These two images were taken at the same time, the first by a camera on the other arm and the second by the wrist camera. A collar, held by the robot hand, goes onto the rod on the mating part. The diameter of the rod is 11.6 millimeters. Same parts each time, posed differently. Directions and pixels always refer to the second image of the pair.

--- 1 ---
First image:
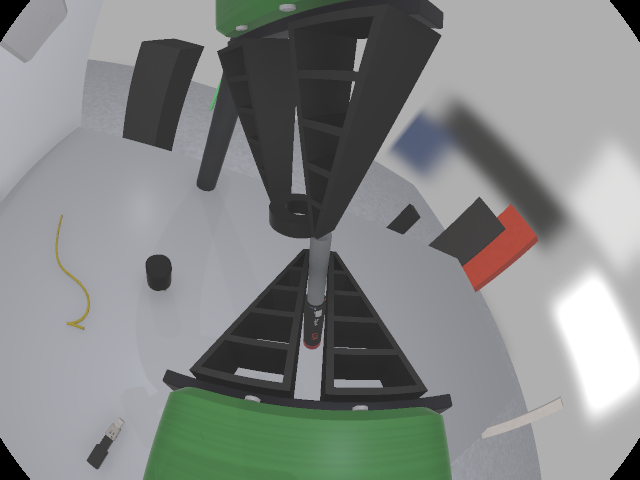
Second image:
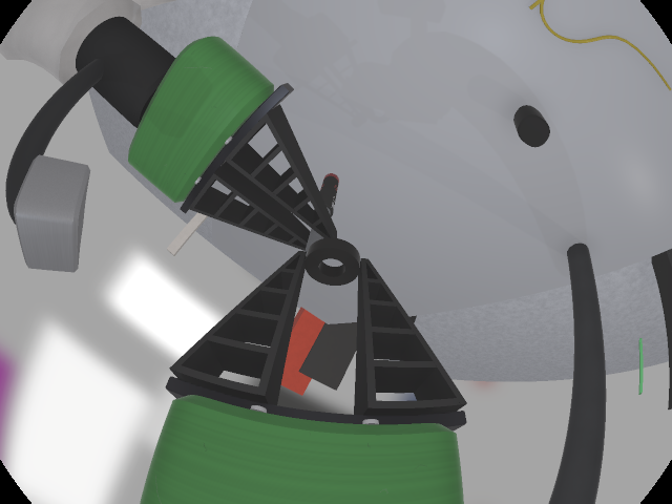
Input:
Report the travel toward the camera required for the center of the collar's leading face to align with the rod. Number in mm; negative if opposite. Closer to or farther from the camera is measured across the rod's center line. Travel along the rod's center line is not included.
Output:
-6
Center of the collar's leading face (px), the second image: (333, 257)
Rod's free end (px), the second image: (312, 258)
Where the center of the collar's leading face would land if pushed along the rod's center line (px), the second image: (333, 254)
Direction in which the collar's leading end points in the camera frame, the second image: [0.10, -0.68, 0.72]

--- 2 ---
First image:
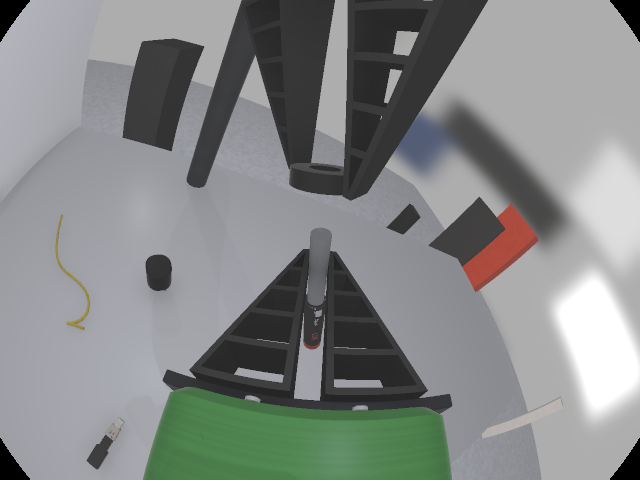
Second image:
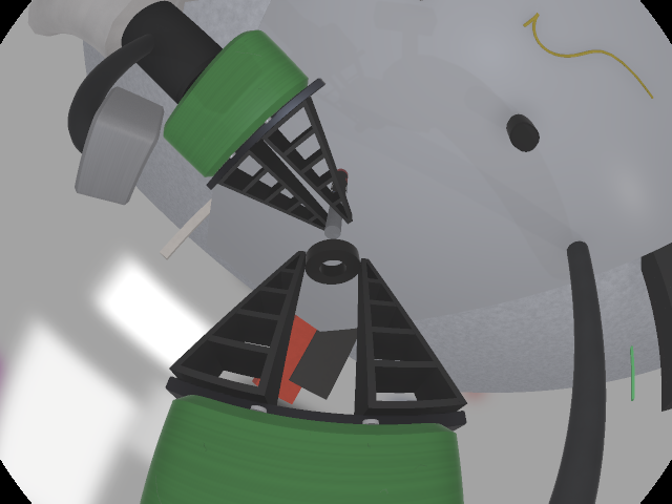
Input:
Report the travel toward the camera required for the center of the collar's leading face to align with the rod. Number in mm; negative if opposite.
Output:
1
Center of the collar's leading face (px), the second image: (332, 257)
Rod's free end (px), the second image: (332, 232)
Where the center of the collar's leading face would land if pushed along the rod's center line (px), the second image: (335, 233)
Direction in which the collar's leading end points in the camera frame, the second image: [-0.06, -0.74, 0.67]

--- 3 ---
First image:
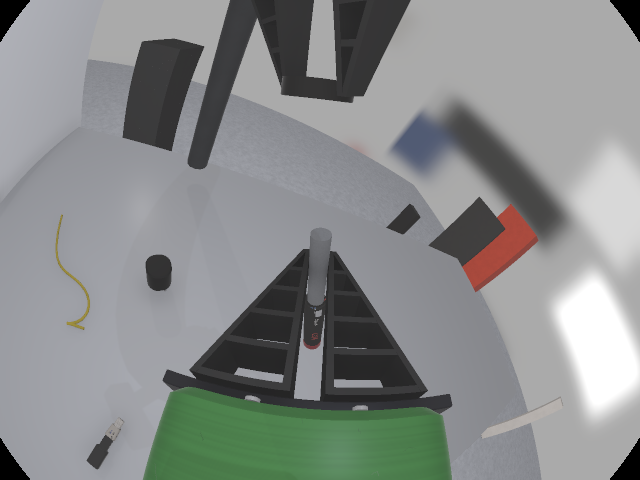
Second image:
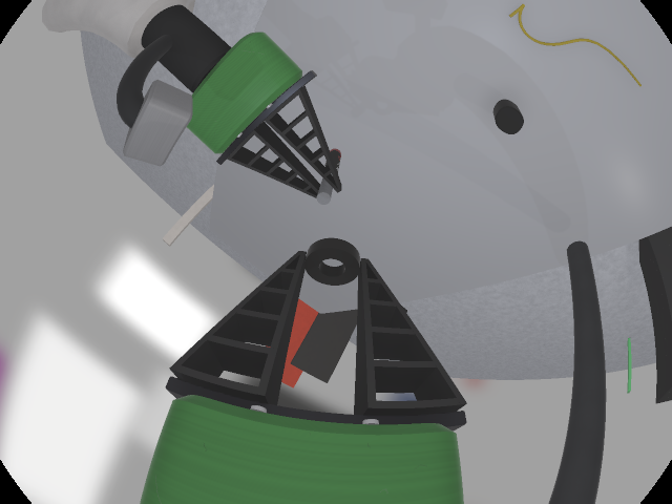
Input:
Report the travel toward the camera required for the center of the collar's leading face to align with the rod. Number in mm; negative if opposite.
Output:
3
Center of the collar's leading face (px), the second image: (333, 257)
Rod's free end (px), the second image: (323, 198)
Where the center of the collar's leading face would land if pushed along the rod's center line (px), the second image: (339, 205)
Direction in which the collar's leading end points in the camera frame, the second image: [0.08, -0.69, 0.72]

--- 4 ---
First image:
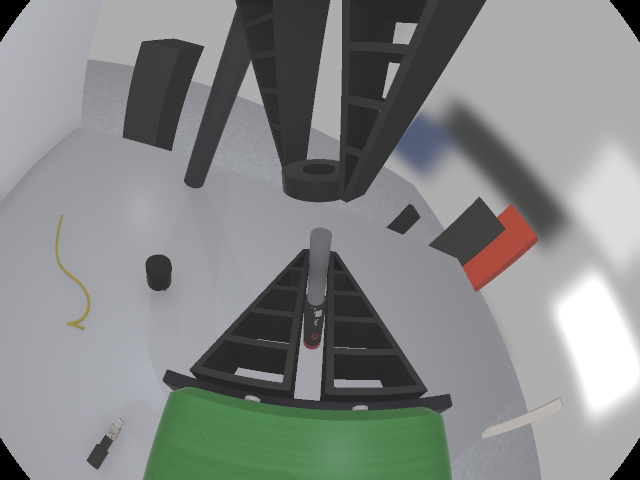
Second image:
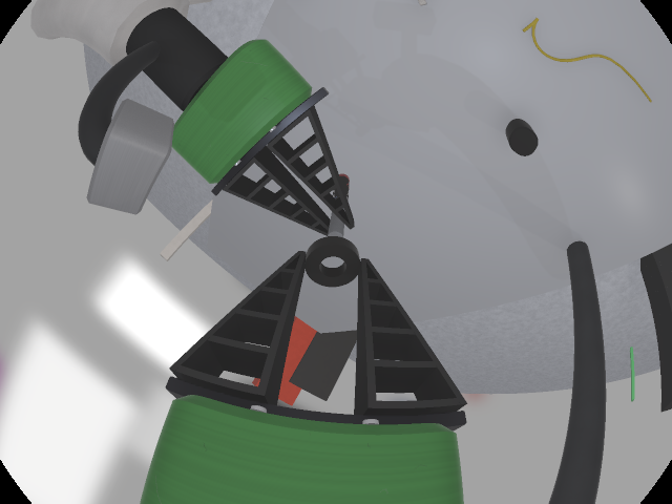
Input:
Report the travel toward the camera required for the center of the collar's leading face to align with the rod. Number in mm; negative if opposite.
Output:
-4
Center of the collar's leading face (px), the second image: (332, 258)
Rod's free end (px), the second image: (335, 238)
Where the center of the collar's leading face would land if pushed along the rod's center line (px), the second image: (335, 233)
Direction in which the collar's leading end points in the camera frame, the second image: [-0.03, -0.59, 0.80]

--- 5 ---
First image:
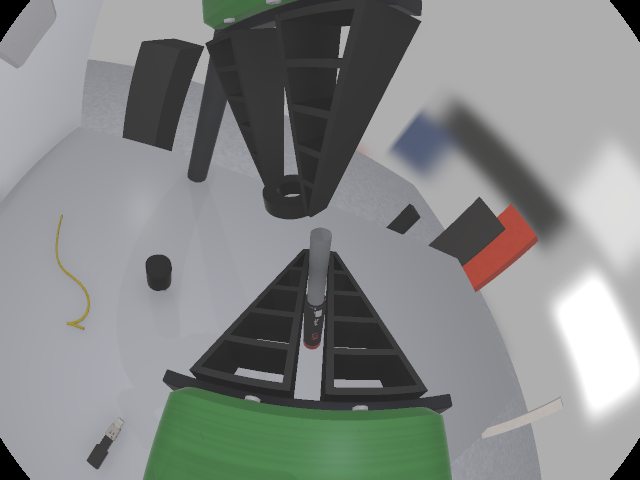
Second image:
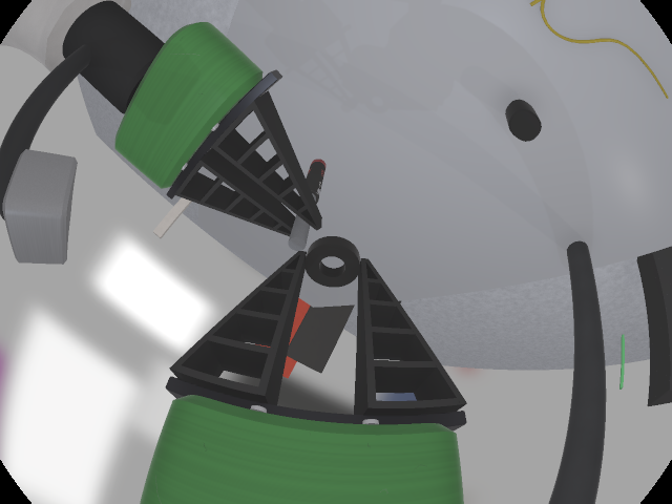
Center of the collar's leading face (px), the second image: (333, 258)
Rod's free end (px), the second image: (296, 244)
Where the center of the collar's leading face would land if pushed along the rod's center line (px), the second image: (334, 248)
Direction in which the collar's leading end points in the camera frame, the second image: [0.06, -0.58, 0.81]

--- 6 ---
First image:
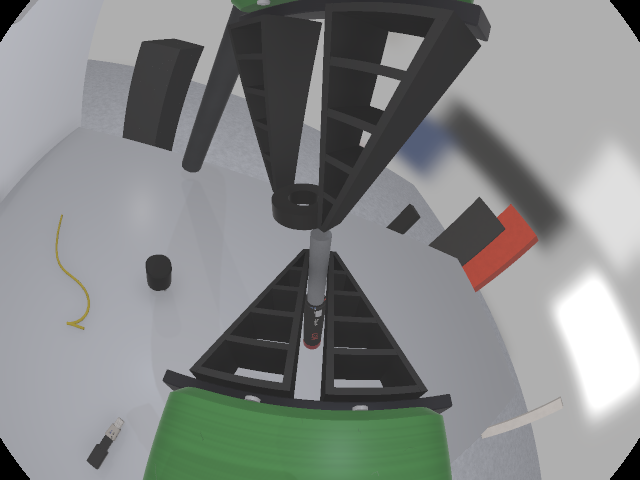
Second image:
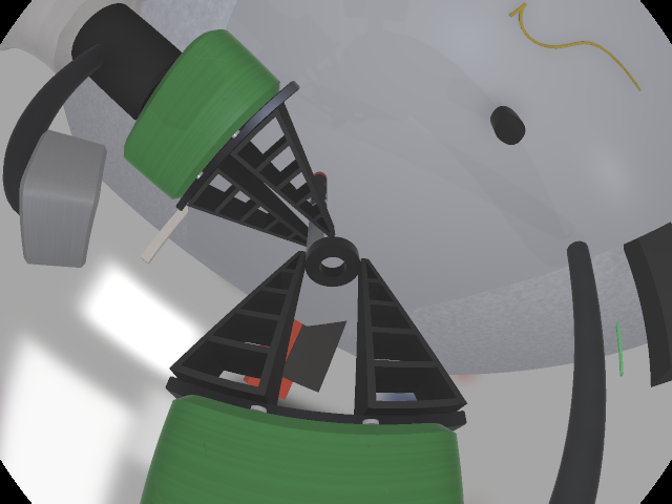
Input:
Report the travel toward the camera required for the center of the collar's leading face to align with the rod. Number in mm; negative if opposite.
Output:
-3
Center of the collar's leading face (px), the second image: (332, 258)
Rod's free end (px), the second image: (314, 251)
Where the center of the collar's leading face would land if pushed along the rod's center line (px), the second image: (332, 248)
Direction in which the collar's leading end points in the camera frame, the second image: [-0.03, -0.61, 0.79]
